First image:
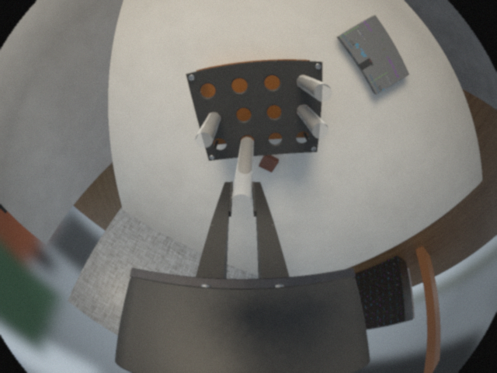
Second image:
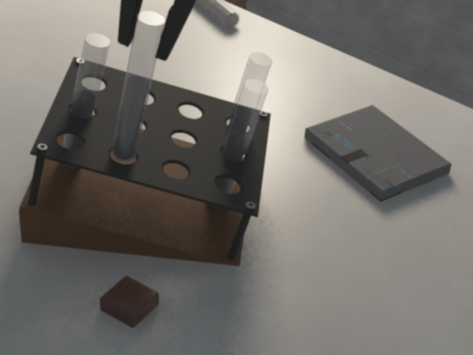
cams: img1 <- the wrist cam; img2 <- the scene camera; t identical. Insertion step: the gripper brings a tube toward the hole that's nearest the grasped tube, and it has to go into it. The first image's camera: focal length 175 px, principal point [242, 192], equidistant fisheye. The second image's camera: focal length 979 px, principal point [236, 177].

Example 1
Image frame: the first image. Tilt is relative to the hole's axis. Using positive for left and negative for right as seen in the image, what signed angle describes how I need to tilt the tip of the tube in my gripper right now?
2°
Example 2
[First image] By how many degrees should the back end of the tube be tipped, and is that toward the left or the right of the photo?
2°, toward the right.
